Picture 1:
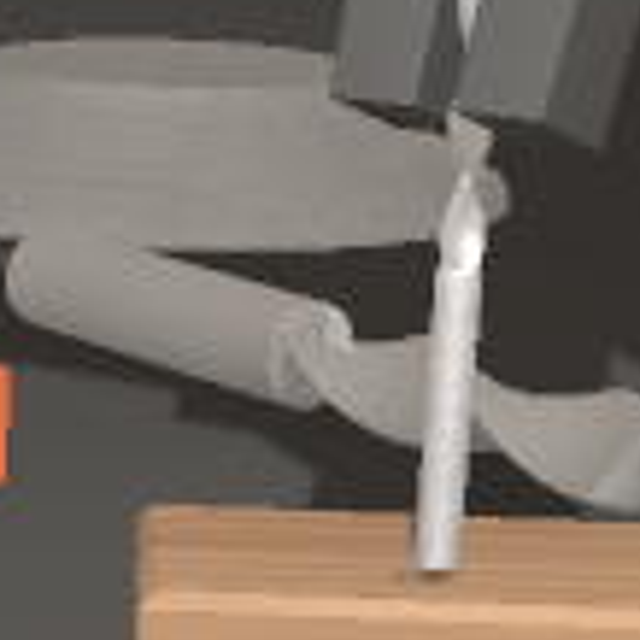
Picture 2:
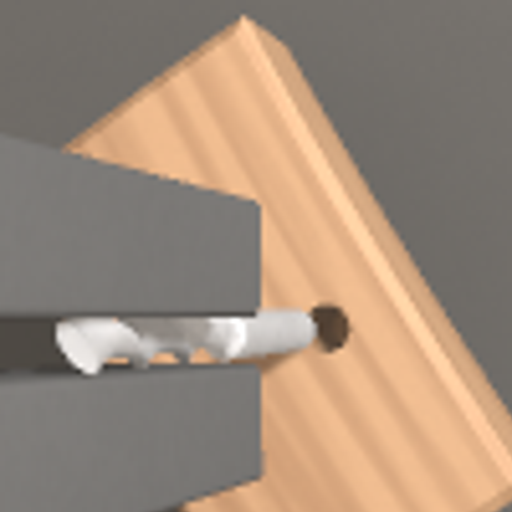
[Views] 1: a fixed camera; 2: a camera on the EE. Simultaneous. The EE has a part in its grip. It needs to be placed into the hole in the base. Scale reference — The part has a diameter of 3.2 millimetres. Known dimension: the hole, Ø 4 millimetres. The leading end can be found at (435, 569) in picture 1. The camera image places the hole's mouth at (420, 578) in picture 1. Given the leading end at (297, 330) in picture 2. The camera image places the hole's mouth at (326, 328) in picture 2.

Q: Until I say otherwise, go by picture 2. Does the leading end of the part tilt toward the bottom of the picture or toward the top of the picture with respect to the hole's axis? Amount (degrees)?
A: 0°
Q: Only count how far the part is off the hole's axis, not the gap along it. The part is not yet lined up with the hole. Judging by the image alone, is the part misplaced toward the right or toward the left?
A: Toward the left
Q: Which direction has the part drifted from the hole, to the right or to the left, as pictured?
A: It has drifted to the left.
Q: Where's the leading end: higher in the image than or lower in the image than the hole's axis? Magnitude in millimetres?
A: 0 mm
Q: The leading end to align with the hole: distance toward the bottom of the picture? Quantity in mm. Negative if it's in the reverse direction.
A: 0
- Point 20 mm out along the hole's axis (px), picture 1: (442, 302)
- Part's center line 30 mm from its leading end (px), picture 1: (468, 152)
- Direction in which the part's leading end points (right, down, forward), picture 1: [-0.02, 0.94, 0.34]
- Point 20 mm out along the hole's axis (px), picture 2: (264, 332)
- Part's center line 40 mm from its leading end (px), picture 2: (134, 342)
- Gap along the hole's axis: 0 mm
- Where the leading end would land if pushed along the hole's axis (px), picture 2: (297, 330)
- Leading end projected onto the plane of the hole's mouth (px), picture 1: (435, 571)
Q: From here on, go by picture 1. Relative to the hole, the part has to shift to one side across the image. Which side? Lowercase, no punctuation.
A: left
